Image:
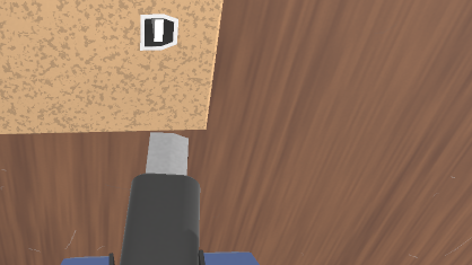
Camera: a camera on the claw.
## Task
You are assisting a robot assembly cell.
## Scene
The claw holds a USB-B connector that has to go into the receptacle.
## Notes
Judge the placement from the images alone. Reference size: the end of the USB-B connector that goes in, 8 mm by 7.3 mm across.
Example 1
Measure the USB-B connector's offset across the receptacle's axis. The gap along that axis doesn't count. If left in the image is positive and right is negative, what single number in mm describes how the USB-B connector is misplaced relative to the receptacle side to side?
+1.0 mm
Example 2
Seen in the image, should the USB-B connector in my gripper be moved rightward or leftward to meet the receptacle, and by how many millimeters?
Rightward, 1.0 mm
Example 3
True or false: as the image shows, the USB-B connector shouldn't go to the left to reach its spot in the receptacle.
True
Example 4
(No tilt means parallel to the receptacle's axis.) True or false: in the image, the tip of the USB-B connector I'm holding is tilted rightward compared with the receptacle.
True
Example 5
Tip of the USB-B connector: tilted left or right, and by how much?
Right by 8°
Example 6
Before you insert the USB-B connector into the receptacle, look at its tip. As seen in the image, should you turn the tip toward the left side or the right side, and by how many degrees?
The left side, 8 degrees
